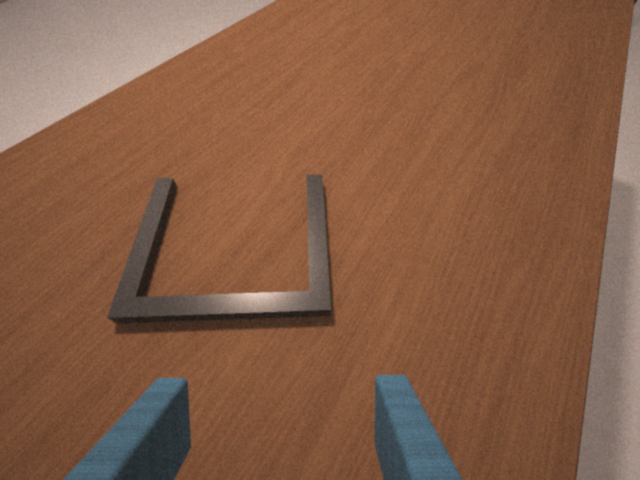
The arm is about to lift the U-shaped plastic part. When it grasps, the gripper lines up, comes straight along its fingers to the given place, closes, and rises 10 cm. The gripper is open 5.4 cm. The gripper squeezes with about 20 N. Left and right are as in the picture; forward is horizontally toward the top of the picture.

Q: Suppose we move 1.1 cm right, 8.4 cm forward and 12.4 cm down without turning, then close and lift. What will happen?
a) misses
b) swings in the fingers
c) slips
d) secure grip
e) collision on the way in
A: e

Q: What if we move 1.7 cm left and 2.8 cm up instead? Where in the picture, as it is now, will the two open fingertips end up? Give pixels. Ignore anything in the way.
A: (65, 400) and (315, 396)

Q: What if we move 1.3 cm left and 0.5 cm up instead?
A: (137, 411) and (330, 408)
